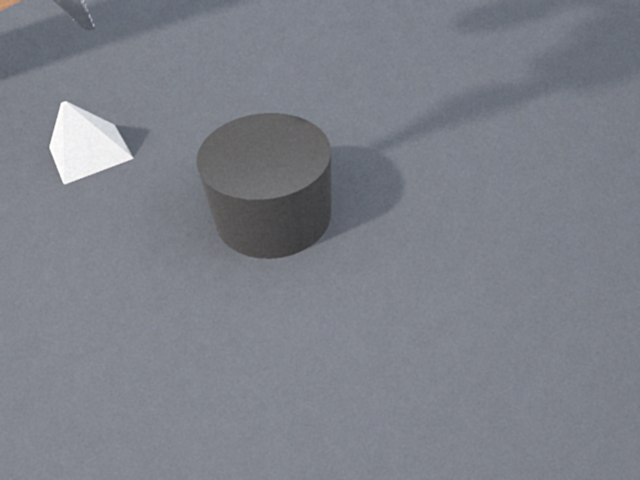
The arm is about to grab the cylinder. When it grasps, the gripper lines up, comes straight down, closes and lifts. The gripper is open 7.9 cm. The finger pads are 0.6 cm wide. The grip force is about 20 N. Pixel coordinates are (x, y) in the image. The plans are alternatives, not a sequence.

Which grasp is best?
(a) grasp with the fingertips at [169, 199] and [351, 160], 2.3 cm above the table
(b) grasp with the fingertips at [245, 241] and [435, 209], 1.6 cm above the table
(a)

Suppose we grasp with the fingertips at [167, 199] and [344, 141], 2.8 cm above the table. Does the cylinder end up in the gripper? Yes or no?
Yes

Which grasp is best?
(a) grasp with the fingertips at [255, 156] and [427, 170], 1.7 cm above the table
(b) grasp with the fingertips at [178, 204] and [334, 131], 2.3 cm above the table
(b)

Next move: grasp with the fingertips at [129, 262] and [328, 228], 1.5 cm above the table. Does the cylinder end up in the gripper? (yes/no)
no

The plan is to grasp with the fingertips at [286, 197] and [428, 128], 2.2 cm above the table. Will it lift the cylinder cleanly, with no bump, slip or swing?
No

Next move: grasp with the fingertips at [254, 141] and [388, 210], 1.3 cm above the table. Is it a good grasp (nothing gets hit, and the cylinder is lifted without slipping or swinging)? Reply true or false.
false

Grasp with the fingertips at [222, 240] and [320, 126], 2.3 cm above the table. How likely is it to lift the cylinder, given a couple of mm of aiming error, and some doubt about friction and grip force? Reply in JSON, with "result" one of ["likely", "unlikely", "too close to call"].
{"result": "likely"}

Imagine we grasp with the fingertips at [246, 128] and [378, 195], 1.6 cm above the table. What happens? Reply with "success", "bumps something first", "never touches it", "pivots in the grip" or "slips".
slips

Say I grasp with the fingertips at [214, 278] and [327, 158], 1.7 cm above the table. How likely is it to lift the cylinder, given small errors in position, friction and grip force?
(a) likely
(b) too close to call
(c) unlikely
b
